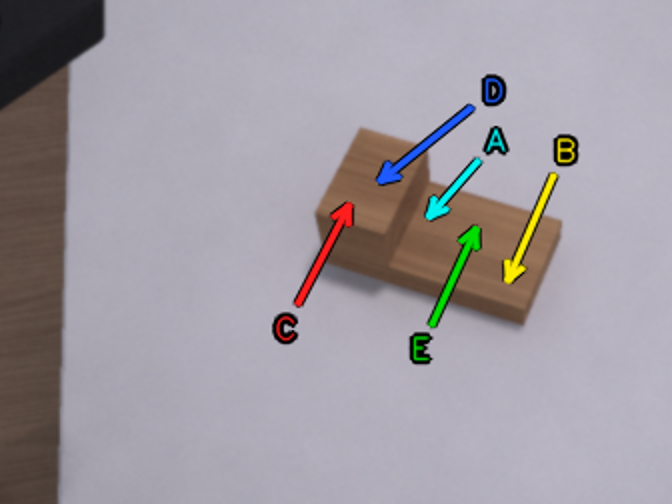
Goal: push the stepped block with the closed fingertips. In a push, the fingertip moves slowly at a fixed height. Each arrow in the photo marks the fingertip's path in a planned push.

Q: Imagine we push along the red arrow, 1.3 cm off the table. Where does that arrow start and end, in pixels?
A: From [298, 303] to [348, 206]

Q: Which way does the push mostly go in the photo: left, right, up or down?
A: up

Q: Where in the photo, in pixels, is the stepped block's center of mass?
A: [417, 225]

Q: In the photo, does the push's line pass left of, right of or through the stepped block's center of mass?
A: Left of it

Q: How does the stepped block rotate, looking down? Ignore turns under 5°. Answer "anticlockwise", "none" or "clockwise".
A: clockwise
